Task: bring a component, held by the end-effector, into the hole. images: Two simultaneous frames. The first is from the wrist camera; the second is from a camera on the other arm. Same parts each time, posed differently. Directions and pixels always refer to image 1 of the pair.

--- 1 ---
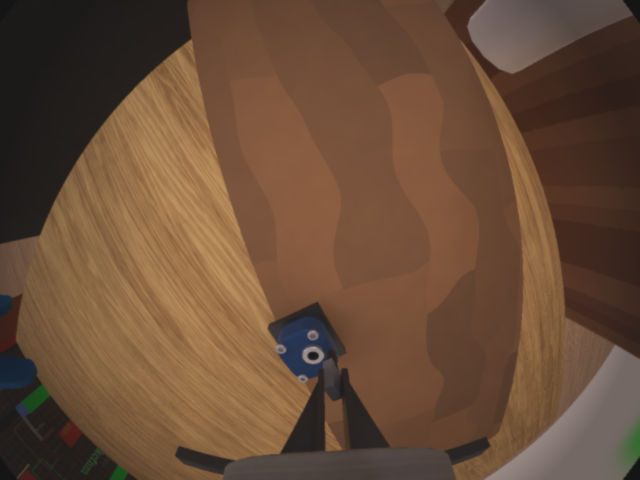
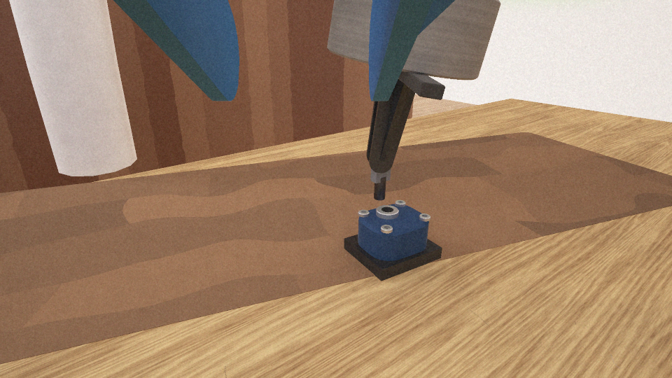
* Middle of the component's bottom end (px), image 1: (330, 354)
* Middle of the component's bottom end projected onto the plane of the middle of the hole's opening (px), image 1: (330, 351)

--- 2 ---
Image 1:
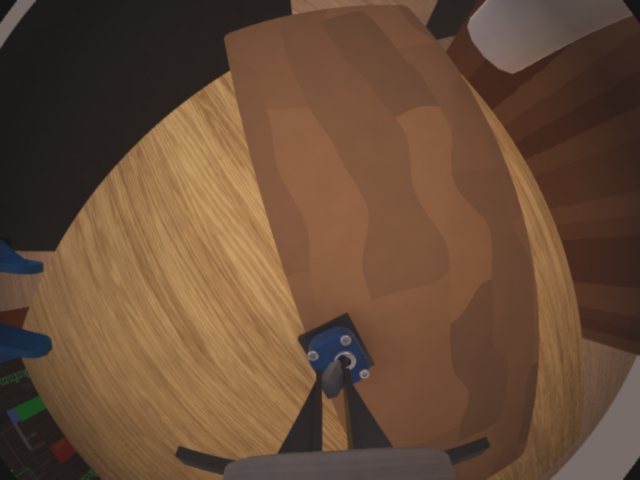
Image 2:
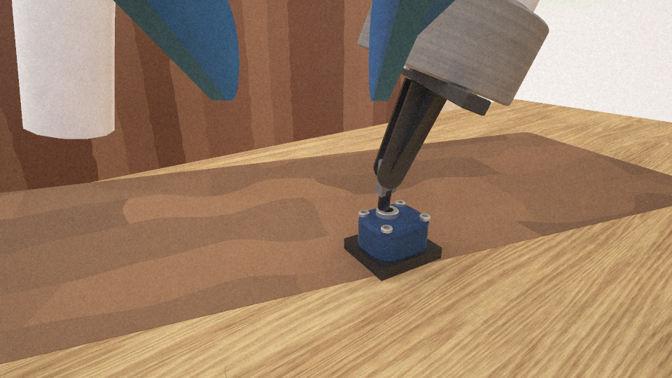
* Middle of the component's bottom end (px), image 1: (343, 360)
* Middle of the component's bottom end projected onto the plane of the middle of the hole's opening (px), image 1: (342, 358)

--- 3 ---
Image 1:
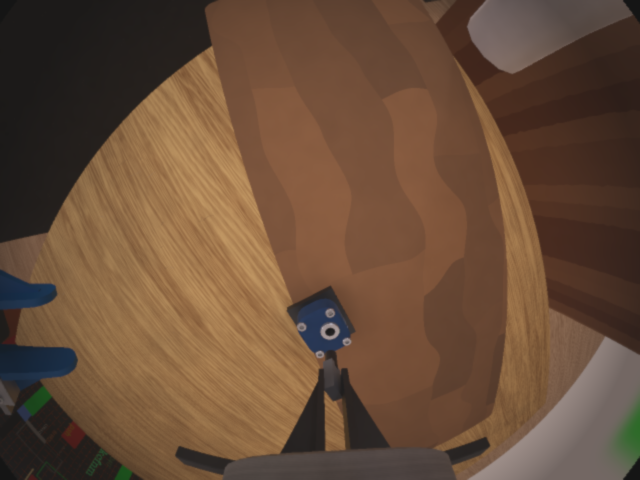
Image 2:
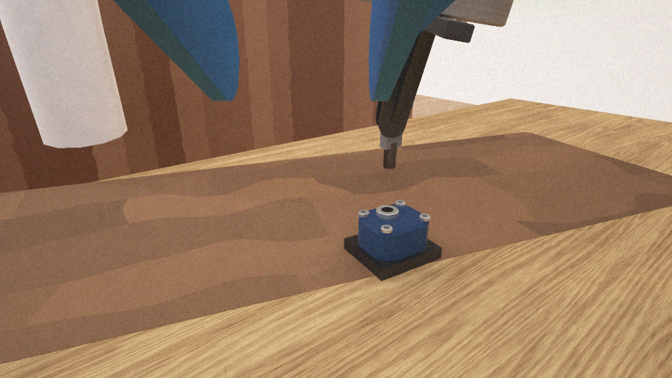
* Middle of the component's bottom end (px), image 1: (330, 354)
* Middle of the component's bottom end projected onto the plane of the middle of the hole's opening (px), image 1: (325, 330)
